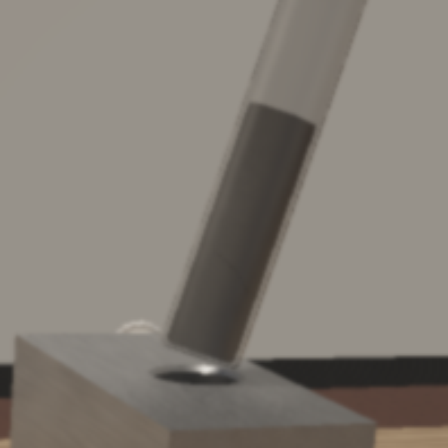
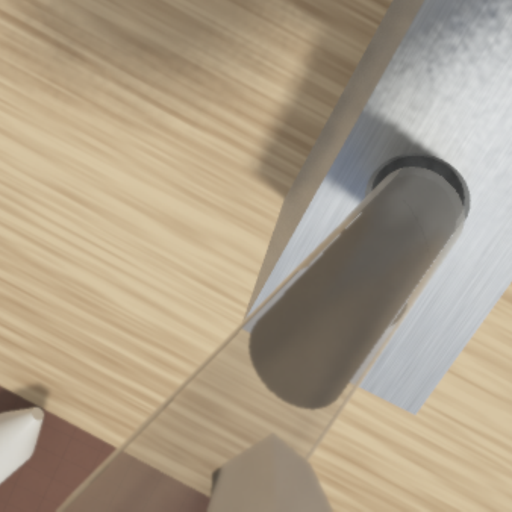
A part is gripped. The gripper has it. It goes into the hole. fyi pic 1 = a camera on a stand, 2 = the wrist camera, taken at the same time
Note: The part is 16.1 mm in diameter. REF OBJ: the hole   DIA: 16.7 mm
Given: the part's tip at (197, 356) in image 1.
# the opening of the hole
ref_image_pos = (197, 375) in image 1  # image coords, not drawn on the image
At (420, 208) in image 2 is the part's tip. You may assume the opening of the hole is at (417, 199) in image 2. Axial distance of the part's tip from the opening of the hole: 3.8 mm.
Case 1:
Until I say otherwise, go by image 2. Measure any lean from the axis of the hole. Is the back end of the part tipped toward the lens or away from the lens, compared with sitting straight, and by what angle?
Toward the lens, 6°
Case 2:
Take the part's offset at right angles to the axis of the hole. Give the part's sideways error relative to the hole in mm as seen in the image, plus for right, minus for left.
+0.7 mm
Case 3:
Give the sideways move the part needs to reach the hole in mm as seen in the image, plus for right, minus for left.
-0.7 mm
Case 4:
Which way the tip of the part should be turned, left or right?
It should be turned to the left.
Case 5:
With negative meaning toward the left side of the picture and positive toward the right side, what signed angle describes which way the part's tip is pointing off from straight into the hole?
+17°
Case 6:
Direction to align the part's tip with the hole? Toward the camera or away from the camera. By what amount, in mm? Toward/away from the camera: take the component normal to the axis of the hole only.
away, 0.6 mm
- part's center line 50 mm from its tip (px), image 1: (283, 111)
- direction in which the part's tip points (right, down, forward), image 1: [-0.33, 0.94, -0.02]
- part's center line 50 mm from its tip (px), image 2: (293, 363)
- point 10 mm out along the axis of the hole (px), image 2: (415, 230)
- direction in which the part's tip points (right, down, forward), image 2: [0.46, -0.24, 0.86]
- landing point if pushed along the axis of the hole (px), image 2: (421, 197)
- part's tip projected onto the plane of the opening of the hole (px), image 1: (196, 375)
